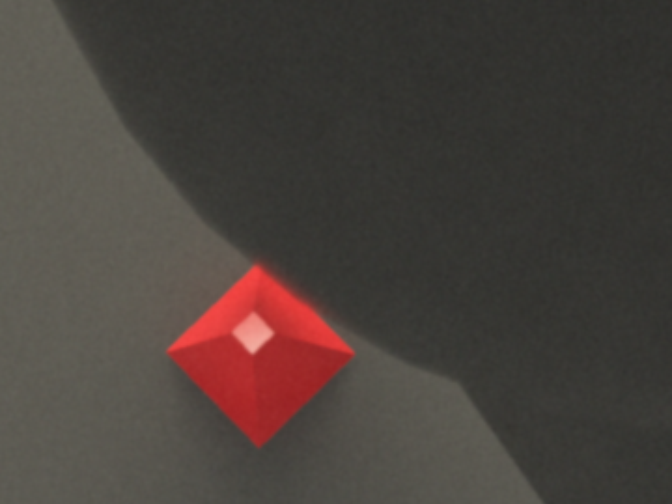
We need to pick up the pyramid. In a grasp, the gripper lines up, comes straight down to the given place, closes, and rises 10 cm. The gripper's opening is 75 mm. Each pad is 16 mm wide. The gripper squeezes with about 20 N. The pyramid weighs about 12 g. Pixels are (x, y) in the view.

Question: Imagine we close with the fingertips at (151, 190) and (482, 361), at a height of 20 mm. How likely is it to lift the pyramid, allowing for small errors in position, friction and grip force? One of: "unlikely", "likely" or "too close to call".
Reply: unlikely
